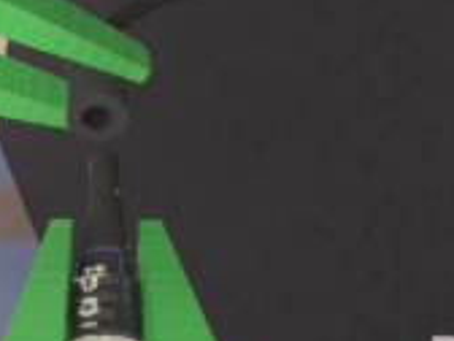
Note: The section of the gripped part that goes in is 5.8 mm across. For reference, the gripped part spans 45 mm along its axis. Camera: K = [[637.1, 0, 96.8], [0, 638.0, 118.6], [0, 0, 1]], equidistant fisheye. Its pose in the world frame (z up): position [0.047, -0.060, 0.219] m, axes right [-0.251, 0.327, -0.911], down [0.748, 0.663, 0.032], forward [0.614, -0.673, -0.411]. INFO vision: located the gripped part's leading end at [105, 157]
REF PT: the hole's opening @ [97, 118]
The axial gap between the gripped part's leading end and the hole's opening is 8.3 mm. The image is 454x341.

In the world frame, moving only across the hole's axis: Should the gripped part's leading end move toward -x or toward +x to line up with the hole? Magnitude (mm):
-x, 3 mm
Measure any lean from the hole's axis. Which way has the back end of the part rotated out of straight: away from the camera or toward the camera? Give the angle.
Away from the camera, 11°
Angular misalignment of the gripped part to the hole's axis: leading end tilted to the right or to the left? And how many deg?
Right, 1°
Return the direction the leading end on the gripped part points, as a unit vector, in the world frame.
[-0.19, -0.94, -0.29]
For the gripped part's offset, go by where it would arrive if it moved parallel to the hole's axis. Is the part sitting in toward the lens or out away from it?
out
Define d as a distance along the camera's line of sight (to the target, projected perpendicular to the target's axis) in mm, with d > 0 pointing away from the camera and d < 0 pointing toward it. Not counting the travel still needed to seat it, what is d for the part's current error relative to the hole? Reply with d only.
4
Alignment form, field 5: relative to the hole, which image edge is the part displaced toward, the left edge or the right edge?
Right edge
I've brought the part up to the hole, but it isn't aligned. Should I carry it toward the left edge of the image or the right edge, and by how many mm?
The left edge, 2 mm
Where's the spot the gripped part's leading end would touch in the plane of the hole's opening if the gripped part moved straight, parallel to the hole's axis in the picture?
[104, 131]
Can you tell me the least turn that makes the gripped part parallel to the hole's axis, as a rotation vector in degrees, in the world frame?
[2, -4, 10]
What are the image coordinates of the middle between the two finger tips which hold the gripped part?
[105, 236]
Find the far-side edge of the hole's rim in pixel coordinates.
[97, 130]
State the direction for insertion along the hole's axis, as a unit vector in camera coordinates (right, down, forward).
[-0.01, -0.64, 0.77]
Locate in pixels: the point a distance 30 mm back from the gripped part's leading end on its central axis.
[105, 290]
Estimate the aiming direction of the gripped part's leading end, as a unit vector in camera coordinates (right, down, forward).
[0.00, -0.77, 0.63]
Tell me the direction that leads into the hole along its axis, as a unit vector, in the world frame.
[0.00, -0.94, -0.33]
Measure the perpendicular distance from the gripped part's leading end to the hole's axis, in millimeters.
4 mm
